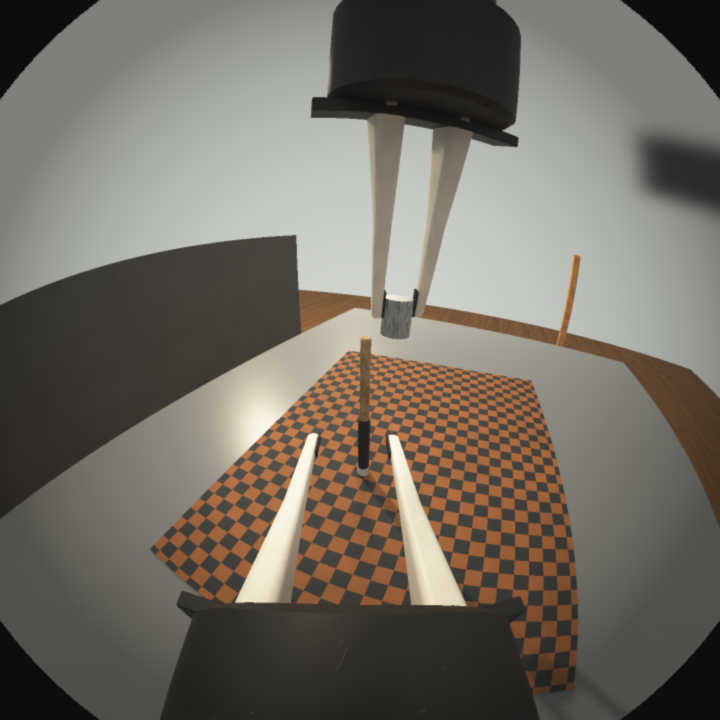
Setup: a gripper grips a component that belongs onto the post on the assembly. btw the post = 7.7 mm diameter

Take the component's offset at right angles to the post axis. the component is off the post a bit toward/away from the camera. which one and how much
toward, 22.9 mm
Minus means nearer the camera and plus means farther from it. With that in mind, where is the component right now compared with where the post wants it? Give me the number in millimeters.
-22.9 mm
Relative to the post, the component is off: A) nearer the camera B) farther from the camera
A
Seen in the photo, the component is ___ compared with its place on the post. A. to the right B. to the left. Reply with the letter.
A
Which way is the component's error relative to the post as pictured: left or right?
Right
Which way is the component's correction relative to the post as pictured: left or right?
Left
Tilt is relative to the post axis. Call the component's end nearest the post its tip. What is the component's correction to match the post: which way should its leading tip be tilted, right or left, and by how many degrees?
Right, 3.4 degrees
